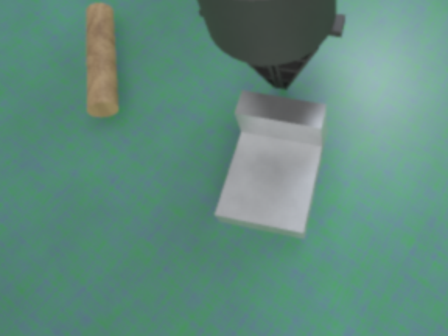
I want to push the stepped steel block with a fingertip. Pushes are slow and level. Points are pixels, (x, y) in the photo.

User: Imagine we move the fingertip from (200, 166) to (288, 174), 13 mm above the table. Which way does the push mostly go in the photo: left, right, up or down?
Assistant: right

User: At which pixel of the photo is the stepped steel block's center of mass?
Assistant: (277, 155)

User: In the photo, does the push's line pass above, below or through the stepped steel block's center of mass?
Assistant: Below it

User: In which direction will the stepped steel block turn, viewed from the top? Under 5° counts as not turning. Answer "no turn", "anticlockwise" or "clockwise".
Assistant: anticlockwise
